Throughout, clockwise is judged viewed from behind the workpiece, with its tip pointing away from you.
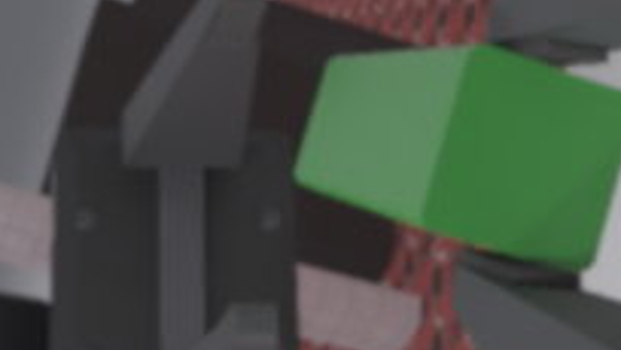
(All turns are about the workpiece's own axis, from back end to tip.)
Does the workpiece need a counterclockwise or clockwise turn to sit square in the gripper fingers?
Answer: counterclockwise
